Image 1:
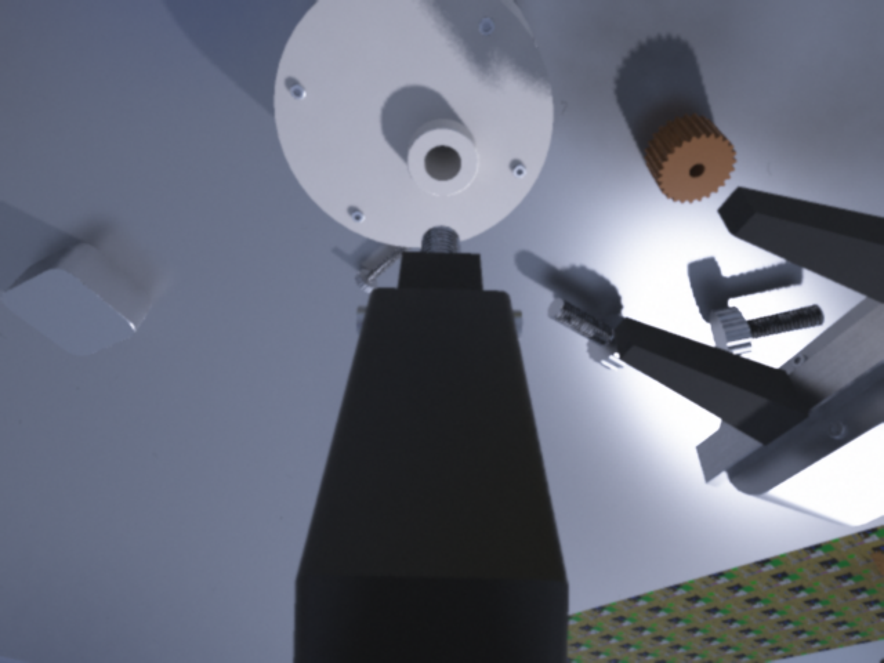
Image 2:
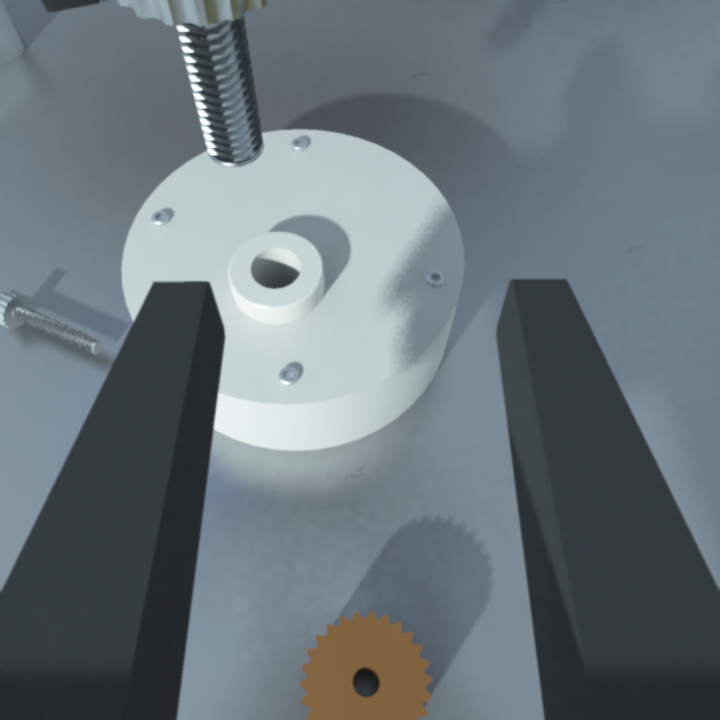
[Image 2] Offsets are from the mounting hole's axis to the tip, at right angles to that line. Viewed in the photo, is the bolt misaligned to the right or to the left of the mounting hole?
Left
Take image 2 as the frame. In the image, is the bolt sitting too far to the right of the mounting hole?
No
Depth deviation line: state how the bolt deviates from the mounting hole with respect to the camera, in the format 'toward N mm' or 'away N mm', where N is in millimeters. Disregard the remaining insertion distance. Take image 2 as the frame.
toward 1 mm
